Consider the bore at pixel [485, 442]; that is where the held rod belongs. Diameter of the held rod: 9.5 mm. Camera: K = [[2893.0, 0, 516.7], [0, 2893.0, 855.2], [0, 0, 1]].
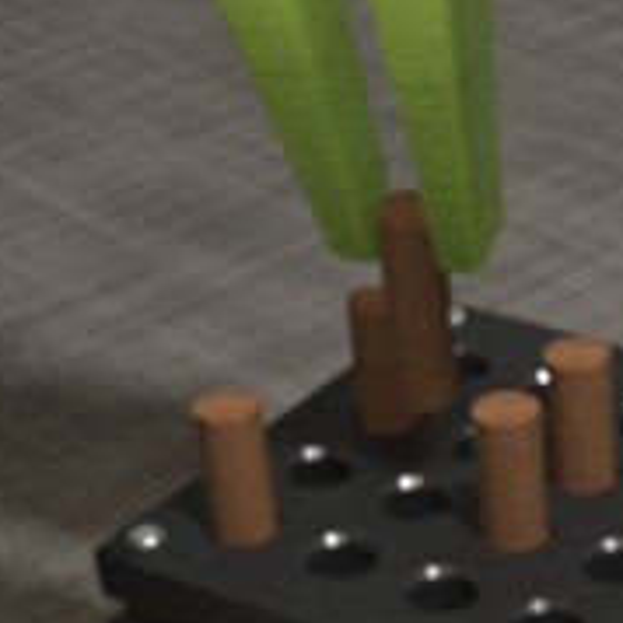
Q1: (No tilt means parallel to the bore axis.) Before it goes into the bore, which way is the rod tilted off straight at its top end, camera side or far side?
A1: Camera side

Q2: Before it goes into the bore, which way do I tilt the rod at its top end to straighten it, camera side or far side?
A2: Far side

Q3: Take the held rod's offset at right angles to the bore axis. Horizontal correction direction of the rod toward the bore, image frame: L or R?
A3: R

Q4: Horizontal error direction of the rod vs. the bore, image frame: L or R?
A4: L

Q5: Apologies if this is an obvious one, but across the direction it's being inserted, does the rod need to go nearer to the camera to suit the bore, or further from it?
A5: further

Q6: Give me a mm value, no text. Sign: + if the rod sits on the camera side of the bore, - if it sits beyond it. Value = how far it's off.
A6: 5.4

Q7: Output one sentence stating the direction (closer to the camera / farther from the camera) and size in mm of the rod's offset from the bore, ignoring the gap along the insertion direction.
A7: The rod is 5.4 mm closer to the camera.
